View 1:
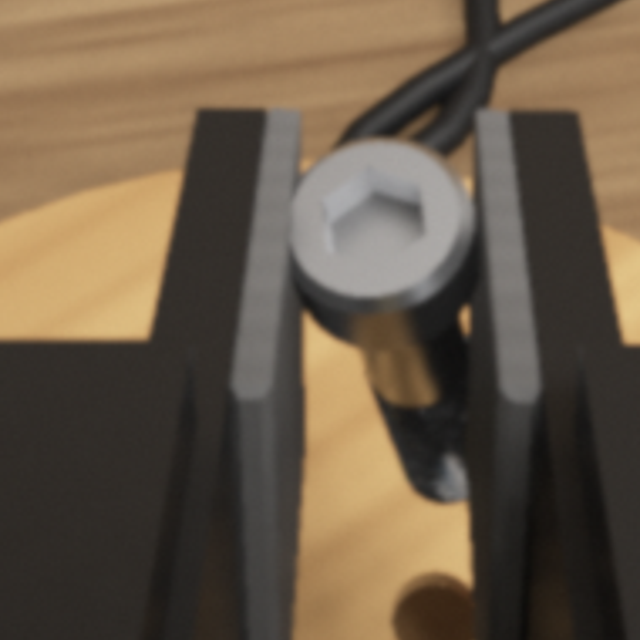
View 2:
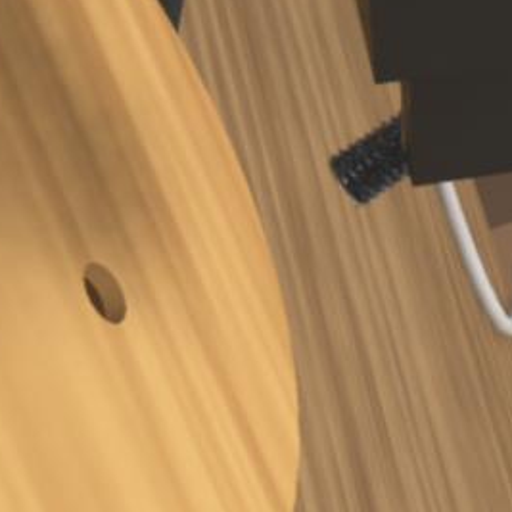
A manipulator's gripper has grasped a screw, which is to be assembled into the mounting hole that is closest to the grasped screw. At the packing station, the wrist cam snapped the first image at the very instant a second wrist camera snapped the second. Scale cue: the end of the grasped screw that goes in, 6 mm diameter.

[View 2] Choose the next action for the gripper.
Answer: Swing the screw's tail end 8° toward the bottom of the picture and 3° nearer to the camera, pivoting on its tip. Then push it straight in.
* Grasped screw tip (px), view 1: x=448, y=460
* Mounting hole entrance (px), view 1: x=436, y=617
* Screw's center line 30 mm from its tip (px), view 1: x=378, y=232
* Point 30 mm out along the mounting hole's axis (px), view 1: x=449, y=447
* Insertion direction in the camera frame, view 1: [0.00, 0.65, 0.76]
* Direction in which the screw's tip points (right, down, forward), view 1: [0.14, 0.60, 0.79]
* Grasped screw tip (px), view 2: x=344, y=182
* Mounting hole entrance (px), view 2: x=105, y=293
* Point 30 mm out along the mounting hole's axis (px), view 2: x=361, y=175
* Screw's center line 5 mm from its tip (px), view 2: x=387, y=154
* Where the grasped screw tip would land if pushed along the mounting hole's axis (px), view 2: x=105, y=293
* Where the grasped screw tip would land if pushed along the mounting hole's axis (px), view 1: x=436, y=617
